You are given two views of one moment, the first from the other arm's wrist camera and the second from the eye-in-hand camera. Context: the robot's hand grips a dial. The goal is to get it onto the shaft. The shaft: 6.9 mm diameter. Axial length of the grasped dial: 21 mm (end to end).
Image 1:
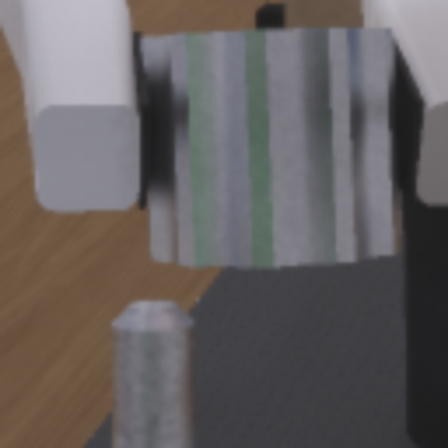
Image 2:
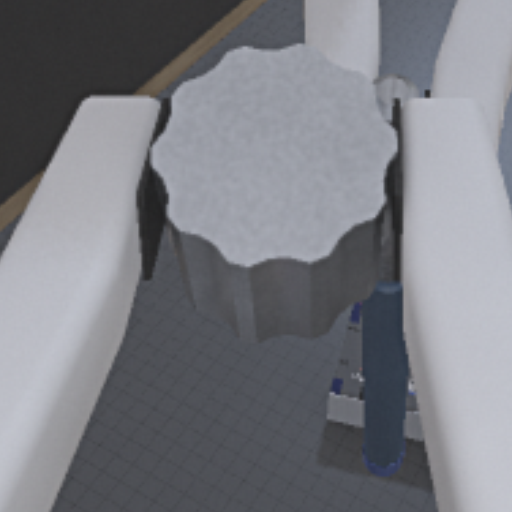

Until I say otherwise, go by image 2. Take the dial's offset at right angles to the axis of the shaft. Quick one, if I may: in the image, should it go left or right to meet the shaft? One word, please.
right
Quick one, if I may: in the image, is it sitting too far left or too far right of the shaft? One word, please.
left
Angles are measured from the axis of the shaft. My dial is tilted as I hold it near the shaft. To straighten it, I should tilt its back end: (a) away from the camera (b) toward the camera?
a
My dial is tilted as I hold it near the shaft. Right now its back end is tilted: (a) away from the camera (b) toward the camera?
b
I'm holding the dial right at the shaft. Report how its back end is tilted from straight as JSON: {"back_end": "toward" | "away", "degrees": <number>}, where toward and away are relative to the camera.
{"back_end": "toward", "degrees": 2.7}
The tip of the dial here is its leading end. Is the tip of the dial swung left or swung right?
It's swung left.
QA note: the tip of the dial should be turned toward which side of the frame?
Right
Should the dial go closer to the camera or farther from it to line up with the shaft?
Farther
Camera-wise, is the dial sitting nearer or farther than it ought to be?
nearer
